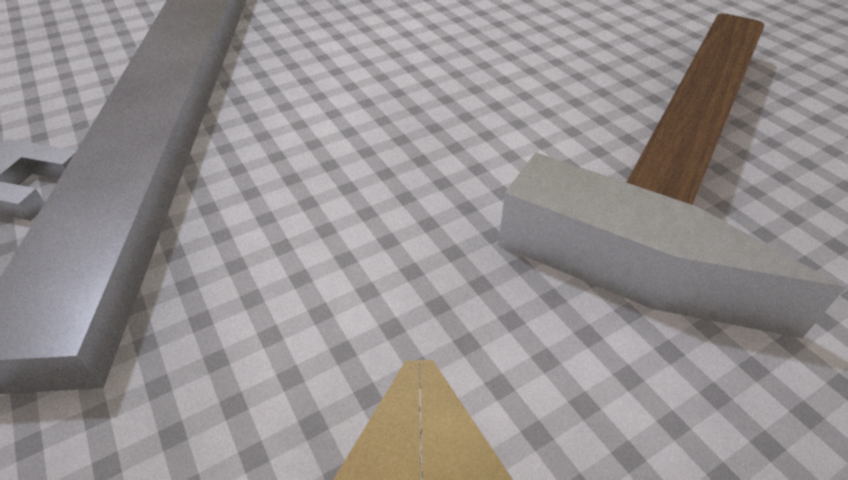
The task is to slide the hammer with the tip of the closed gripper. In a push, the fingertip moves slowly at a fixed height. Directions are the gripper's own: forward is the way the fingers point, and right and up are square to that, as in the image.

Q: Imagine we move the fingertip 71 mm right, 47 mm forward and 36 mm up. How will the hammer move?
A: It slides along with almost no turn.
